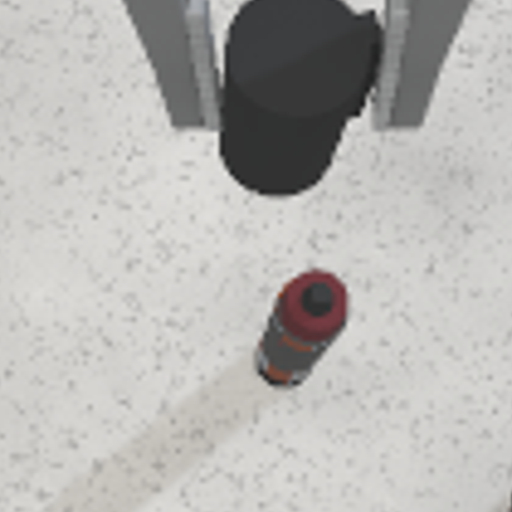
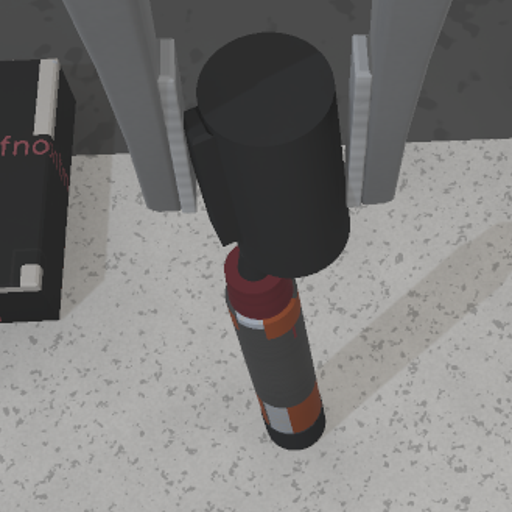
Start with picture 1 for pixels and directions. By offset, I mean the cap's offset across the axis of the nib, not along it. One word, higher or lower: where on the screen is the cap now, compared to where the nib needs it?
higher
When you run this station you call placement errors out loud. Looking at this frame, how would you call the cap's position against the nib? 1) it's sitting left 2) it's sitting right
1
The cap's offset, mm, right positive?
-9.0 mm
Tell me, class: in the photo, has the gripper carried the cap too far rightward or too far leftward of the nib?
It has carried it too far leftward.
